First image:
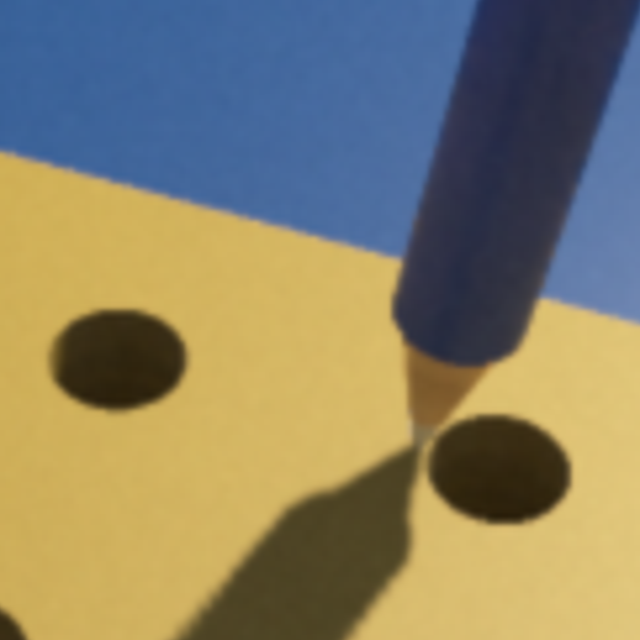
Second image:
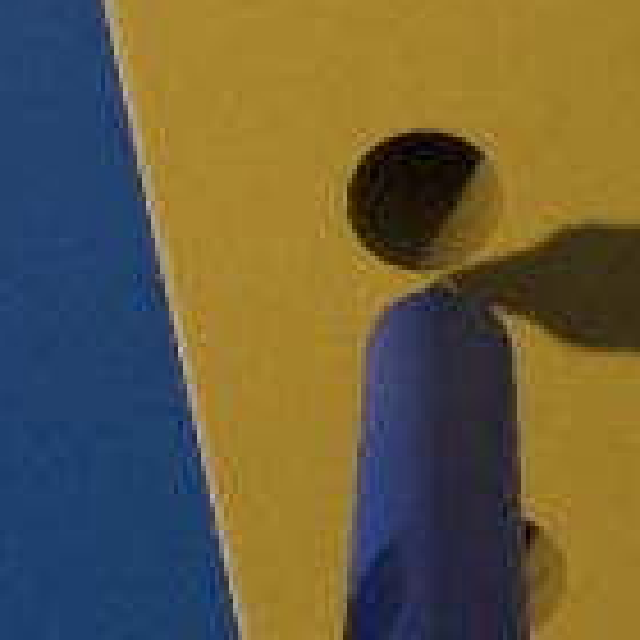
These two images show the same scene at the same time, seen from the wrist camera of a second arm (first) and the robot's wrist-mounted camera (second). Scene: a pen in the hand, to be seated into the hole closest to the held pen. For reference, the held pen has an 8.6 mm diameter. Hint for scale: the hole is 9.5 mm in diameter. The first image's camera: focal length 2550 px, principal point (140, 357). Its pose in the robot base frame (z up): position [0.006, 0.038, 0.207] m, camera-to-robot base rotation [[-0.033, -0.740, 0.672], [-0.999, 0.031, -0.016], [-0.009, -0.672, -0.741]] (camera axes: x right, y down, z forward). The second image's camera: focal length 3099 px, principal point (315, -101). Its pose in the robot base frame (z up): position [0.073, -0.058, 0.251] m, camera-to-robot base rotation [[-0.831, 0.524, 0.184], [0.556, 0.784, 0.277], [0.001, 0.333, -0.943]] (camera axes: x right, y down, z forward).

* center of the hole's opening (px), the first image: (498, 468)
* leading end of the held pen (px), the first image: (418, 443)
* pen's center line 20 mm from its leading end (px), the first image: (484, 237)
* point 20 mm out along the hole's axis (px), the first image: (530, 255)
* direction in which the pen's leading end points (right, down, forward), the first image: [-0.12, 0.65, 0.75]
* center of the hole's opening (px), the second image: (424, 201)
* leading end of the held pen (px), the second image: (439, 282)
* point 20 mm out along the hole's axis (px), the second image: (436, 356)
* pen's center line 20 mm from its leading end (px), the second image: (438, 405)
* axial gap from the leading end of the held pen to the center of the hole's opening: 0.2 mm
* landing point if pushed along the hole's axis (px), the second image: (439, 281)
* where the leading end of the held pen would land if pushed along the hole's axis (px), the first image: (417, 445)
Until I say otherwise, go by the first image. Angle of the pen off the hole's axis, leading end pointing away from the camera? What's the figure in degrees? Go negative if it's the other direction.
0
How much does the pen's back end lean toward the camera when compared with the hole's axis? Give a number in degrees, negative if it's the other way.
0
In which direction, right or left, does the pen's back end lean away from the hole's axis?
right
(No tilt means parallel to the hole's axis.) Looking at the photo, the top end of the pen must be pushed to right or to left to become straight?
left
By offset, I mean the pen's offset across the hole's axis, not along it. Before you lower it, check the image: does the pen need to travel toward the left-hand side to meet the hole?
No
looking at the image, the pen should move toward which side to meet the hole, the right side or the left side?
the right side
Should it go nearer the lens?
Yes
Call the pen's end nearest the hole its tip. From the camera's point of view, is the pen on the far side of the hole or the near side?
The far side
